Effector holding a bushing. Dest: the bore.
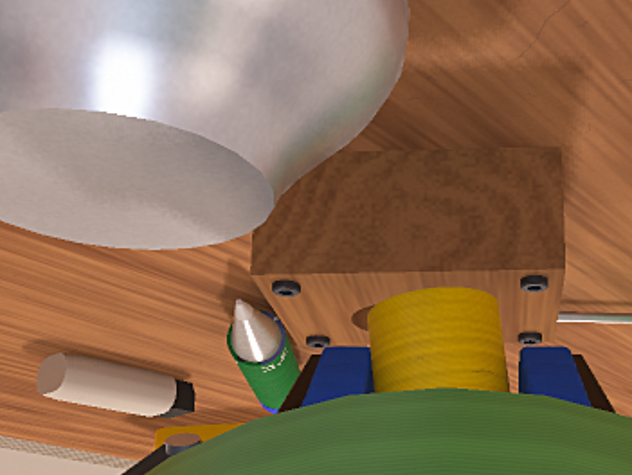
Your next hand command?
Tilt the bushing's rear end 6.3° left and 2.0° farther from the camera, pivoting on its leading end. Shift the bushing 4.8 mm left and 33.2 mm farther from the camera. Then guide it straight in.
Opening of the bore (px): [407, 320]
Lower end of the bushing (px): [432, 311]
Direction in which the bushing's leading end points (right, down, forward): [-0.11, -0.95, 0.31]
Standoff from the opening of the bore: 9.1 mm
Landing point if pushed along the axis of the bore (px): [433, 262]
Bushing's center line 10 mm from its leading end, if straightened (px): [432, 367]
